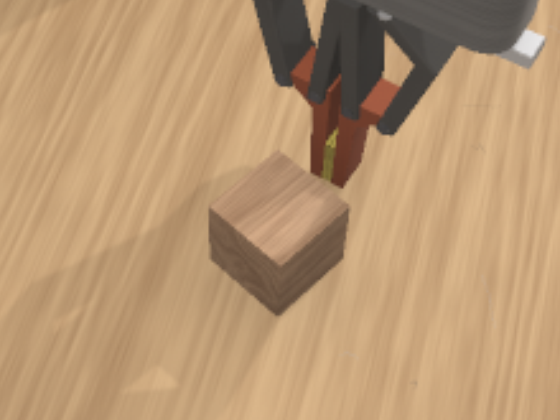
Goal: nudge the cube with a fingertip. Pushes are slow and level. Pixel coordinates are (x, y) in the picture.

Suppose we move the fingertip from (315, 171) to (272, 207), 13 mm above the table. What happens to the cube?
It slides, and turns counterclockwise by about 20° (seen from above).
